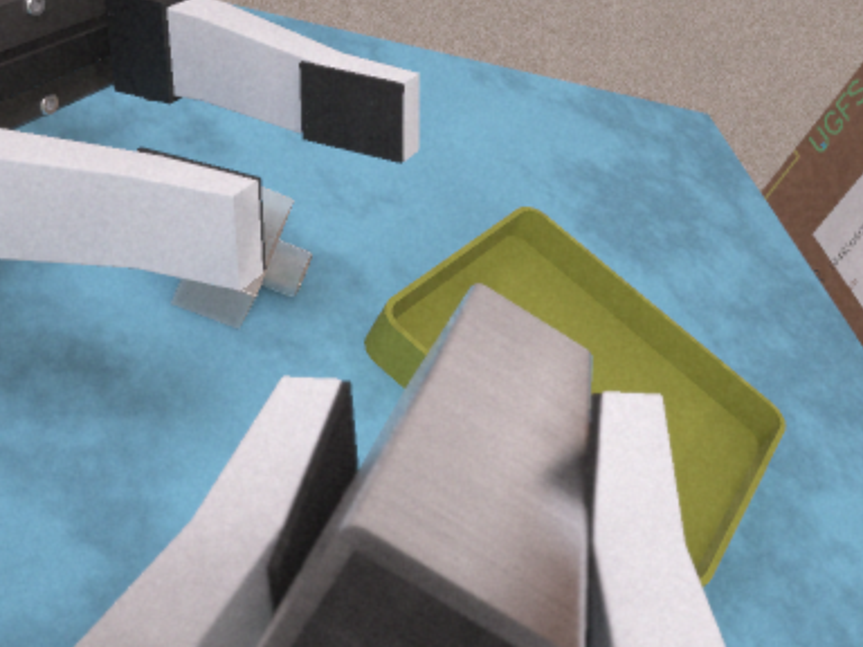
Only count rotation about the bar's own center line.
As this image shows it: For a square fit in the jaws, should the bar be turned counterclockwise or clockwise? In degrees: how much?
counterclockwise, 30°

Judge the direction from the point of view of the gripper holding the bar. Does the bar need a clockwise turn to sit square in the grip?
no
